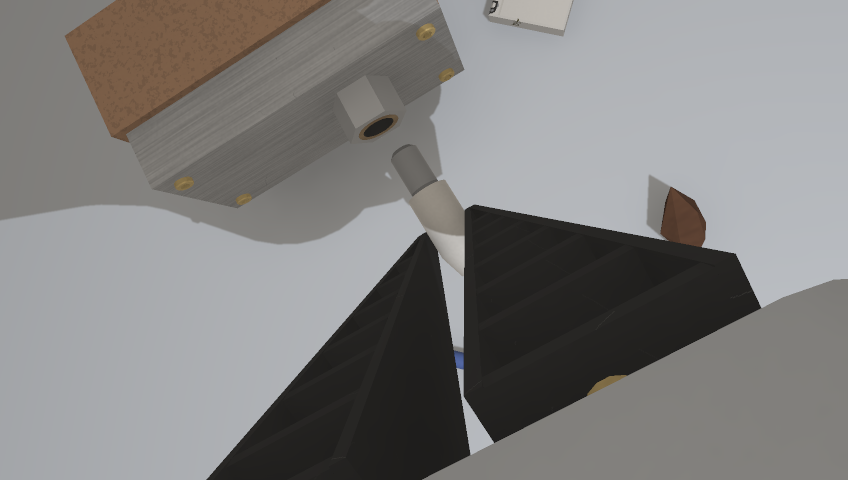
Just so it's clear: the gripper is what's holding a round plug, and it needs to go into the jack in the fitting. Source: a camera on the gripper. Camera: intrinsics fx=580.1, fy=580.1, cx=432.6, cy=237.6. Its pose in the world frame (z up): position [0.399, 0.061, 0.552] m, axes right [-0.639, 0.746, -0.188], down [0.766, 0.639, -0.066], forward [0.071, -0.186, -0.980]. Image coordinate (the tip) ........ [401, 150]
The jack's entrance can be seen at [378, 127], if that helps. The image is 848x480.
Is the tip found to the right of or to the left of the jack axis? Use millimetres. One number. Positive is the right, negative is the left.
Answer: 2.4
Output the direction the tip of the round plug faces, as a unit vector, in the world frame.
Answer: [-0.31, -0.95, 0.02]
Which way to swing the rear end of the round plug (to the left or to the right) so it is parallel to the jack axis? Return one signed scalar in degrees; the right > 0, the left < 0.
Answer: -3
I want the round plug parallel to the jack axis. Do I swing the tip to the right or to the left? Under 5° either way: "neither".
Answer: neither
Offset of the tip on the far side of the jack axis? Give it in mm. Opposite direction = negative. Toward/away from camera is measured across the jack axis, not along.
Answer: 12.6
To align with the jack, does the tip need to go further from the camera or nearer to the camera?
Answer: nearer
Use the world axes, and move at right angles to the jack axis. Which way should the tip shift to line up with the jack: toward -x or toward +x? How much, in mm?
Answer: +x, 0.9 mm
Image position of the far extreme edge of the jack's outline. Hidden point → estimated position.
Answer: [381, 132]
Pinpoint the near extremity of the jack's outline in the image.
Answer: [375, 122]
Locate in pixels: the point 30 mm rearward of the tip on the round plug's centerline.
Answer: [457, 240]
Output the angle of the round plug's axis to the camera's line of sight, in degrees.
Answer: 73°
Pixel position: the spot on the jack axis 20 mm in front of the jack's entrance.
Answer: [414, 193]
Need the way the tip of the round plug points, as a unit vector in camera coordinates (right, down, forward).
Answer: [-0.52, -0.84, 0.14]
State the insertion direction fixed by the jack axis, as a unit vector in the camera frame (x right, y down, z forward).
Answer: [-0.47, -0.87, 0.15]
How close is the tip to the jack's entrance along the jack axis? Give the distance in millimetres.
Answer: 4.4 mm
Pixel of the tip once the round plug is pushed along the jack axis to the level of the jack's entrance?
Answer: [394, 137]
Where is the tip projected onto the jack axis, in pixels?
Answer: [386, 141]
